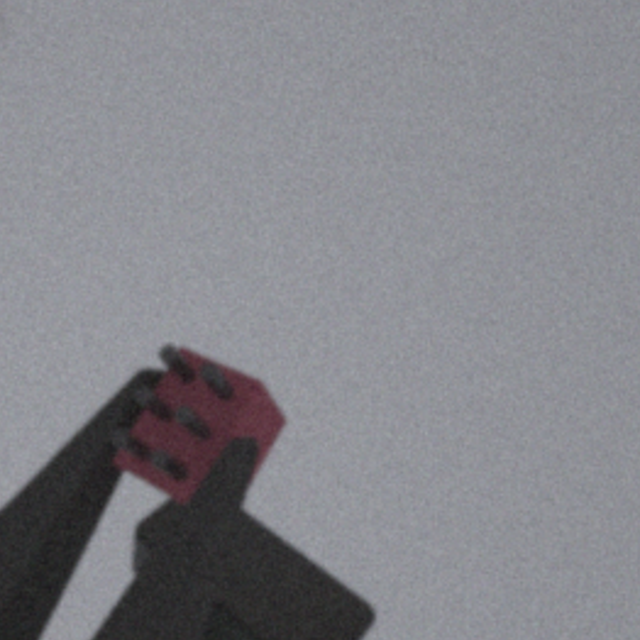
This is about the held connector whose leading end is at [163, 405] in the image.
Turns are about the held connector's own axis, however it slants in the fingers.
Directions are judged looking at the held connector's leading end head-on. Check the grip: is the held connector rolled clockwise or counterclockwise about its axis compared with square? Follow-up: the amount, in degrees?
counterclockwise, 11°
